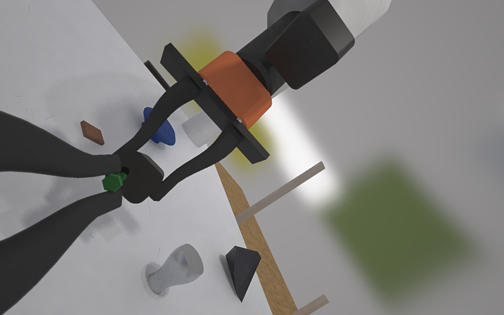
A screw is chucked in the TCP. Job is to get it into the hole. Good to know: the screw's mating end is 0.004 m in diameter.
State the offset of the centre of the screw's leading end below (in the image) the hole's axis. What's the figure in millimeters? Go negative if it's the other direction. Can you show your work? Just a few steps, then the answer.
Tip at [122, 176], hole at [124, 171]
Gap along the axis ≈ 10.5 mm
Pushed straight in, it lands at [125, 175]
Its miss has a component of 4.3 px down in the image
Scale that way ≈ 1.96 px/mm
Offset = 4.3 / 1.96 = 2.2 mm
=> 2.2
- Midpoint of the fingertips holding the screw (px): [117, 180]
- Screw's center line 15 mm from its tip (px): [117, 179]
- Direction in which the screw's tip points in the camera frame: [-0.33, -0.01, 0.95]
